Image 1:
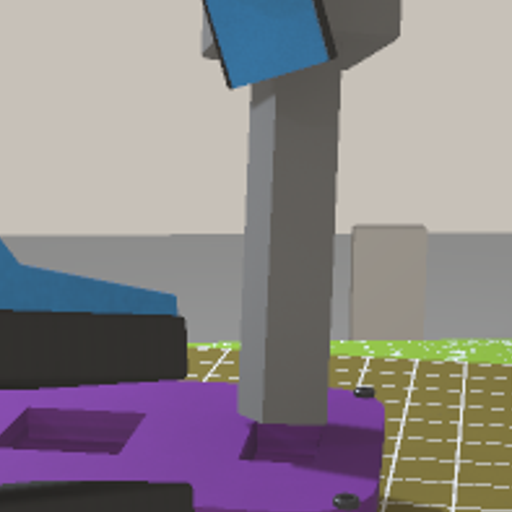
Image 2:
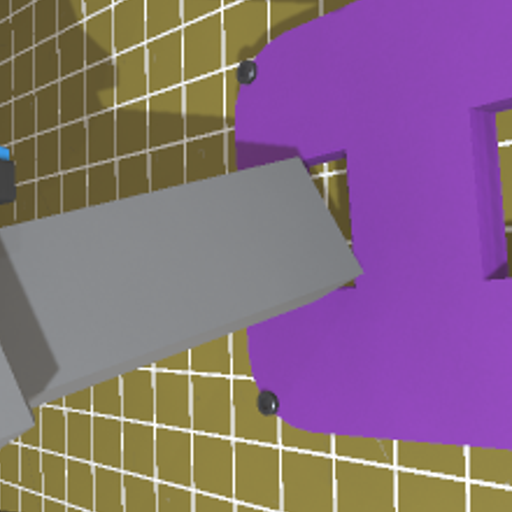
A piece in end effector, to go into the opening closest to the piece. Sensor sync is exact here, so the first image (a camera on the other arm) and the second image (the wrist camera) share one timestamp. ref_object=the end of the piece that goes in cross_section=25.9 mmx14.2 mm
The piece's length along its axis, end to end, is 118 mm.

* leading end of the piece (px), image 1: (280, 418)
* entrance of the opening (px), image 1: (283, 440)
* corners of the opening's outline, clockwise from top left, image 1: (256, 420), (322, 423), (312, 463), (240, 459)
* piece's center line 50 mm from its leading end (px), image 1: (289, 194)
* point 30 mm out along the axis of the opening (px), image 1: (284, 308)
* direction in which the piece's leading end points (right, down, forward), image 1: [-0.04, 1.00, 0.00]
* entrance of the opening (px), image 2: (317, 222)
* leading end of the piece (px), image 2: (306, 230)
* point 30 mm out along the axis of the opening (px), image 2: (206, 216)
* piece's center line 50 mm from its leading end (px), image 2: (111, 290)
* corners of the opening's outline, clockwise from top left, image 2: (284, 164), (343, 148), (353, 285), (293, 291)
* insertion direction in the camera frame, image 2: [0.85, 0.00, 0.52]
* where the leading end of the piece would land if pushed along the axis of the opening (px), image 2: (321, 230)
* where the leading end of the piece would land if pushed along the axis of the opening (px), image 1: (279, 437)
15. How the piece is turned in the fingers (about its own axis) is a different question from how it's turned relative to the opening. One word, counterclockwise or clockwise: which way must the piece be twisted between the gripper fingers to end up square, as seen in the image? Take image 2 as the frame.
clockwise
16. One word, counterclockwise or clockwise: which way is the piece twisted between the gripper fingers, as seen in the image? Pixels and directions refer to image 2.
counterclockwise
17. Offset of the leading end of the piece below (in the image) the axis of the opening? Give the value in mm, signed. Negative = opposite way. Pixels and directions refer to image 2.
1.7
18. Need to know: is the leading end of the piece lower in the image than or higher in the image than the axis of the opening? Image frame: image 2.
lower
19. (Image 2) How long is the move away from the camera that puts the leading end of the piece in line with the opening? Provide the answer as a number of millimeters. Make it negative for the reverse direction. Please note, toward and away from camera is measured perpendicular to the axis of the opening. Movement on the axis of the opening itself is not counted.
1.3
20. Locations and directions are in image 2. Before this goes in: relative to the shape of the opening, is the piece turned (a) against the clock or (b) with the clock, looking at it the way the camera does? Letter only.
a
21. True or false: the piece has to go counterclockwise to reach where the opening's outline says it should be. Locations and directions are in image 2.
False.
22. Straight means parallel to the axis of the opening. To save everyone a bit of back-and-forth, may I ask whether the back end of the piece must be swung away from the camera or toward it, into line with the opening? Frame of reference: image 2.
Away
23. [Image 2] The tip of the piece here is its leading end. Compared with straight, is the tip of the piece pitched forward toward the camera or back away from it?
The tip is pitched back away from the camera.
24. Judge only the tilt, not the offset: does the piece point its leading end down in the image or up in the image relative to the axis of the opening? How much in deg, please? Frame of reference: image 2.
up, 13°
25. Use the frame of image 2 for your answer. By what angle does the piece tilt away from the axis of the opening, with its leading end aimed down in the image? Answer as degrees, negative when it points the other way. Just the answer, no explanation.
-13
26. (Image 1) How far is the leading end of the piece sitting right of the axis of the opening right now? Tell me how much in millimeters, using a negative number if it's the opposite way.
-0.7
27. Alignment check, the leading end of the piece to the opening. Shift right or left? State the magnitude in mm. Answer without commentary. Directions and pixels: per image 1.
right, 0.7 mm
